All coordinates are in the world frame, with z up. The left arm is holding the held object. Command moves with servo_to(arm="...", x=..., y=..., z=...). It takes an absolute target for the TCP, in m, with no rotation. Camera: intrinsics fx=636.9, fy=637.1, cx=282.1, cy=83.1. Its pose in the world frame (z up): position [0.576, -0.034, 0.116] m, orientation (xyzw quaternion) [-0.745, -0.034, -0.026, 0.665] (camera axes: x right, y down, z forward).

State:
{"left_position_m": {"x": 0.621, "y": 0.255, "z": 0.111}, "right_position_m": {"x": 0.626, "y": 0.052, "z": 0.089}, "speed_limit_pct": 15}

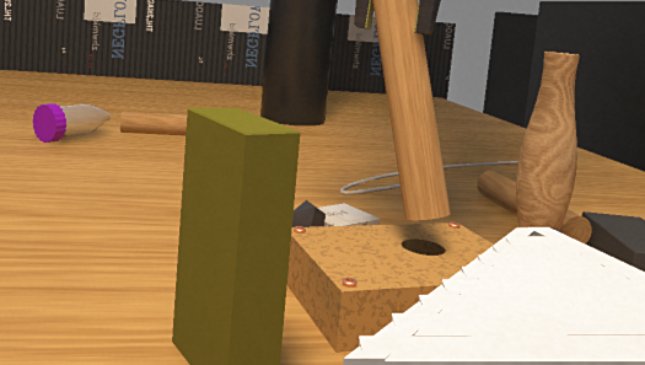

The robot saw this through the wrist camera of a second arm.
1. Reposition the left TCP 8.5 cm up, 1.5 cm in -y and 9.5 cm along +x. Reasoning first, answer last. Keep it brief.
Now at {"x": 0.621, "y": 0.255, "z": 0.111}
Move by {"x": 0.095, "y": -0.015, "z": 0.085}
x: 0.621 + 0.095 = 0.716
y: 0.255 - 0.015 = 0.240
z: 0.111 + 0.085 = 0.196
Final answer: servo_to(arm="left", x=0.716, y=0.240, z=0.196)
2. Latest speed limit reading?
15%
